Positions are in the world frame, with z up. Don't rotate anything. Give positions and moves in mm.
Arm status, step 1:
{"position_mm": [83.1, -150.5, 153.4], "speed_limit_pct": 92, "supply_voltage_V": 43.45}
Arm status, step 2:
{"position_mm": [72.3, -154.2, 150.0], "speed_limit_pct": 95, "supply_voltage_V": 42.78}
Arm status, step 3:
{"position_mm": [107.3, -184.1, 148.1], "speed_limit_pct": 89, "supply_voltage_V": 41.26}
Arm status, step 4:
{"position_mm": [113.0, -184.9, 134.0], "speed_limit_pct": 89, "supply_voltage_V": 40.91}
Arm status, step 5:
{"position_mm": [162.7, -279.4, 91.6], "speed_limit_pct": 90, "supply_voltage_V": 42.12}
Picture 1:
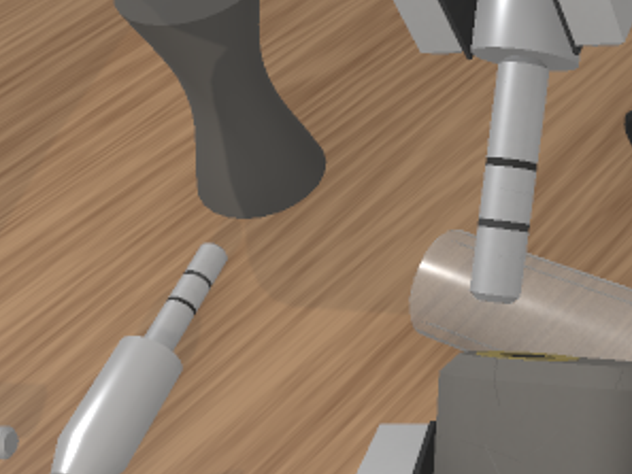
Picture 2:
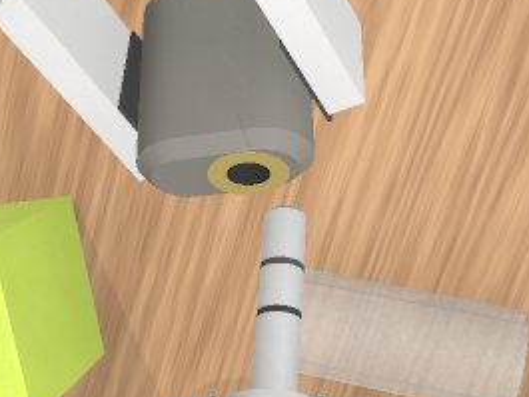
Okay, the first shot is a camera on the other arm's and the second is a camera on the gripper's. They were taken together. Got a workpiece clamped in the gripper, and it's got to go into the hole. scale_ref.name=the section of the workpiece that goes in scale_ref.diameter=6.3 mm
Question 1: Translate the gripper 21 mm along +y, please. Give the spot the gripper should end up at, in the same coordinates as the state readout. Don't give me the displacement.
[162.7, -258.4, 91.6]
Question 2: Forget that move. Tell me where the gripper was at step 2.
[72.3, -154.2, 150.0]
